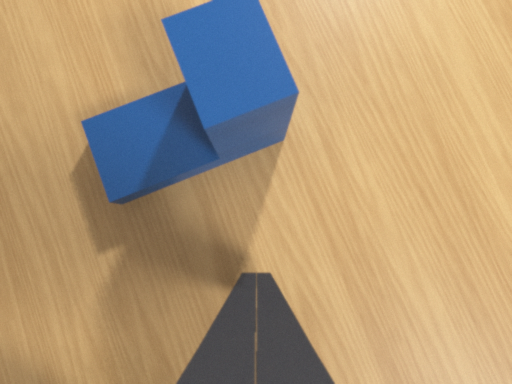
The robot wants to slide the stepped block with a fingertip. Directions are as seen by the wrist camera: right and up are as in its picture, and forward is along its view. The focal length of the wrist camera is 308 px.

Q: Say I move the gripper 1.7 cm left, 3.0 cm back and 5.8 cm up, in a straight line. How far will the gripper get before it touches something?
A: About 5.7 cm

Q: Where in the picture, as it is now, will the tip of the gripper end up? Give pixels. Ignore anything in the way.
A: [199, 123]

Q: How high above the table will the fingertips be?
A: 4.2 cm

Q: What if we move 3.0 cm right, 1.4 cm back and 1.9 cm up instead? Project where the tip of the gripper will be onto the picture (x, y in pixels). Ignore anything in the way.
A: [342, 243]

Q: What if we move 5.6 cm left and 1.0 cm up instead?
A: [117, 258]

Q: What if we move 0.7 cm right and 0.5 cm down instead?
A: [273, 297]

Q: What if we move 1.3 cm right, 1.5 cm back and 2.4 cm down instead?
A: [294, 364]

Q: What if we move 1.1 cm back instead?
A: [256, 293]
